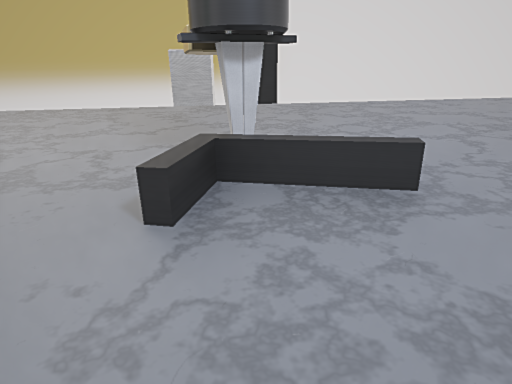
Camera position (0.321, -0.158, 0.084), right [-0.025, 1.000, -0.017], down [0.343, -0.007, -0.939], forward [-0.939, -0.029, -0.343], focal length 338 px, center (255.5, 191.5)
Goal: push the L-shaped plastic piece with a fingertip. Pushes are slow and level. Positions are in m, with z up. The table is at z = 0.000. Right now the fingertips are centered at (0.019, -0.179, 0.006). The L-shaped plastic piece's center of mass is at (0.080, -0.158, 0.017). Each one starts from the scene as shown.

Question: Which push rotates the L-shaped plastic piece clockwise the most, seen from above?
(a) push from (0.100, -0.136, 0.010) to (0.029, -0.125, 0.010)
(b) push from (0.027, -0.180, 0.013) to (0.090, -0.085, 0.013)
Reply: (b)

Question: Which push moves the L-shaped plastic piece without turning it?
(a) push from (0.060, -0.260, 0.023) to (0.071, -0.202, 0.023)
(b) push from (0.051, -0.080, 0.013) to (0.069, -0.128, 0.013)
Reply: (a)

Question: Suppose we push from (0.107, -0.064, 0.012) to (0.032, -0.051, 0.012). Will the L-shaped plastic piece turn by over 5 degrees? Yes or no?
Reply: Yes

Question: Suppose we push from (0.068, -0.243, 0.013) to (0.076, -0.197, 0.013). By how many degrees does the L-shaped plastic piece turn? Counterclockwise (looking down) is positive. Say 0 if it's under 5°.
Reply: 0

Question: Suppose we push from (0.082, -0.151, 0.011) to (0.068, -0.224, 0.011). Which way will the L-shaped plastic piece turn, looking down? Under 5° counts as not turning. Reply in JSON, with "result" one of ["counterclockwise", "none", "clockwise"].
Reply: {"result": "none"}

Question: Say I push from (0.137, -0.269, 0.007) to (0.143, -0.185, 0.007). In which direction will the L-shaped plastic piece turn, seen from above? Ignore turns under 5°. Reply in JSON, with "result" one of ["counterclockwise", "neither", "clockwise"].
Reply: {"result": "counterclockwise"}

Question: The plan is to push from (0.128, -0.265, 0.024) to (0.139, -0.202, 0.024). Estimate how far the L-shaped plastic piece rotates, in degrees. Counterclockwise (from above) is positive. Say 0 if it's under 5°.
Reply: 15

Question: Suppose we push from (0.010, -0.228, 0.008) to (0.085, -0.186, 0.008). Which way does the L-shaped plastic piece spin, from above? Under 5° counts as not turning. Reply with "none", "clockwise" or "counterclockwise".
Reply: counterclockwise
